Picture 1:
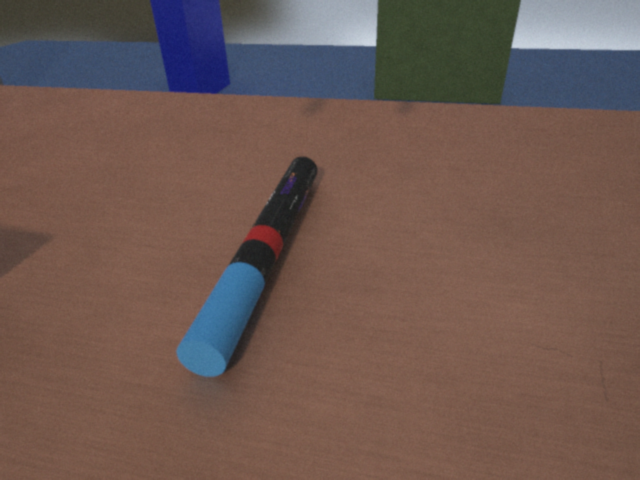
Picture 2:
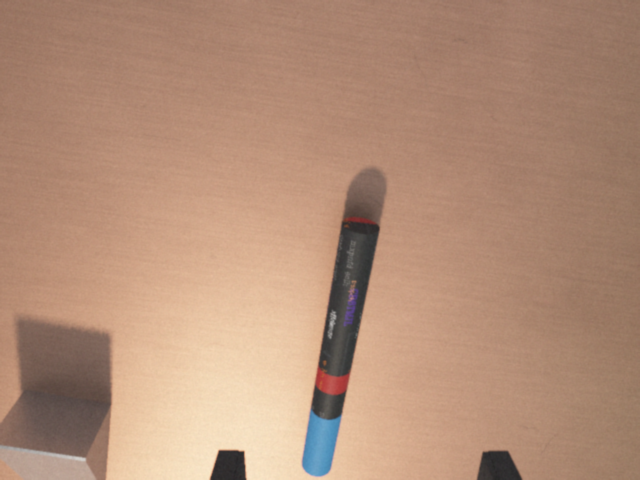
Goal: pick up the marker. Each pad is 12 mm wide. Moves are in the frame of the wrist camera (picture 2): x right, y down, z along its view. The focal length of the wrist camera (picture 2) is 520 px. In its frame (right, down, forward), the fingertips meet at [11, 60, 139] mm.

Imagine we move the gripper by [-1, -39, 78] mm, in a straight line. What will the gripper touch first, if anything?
Nothing

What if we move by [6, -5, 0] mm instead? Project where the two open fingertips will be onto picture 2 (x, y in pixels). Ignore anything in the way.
[267, 445] and [499, 446]

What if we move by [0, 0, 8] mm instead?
[249, 453] and [470, 454]

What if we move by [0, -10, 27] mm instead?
[258, 398] and [452, 399]
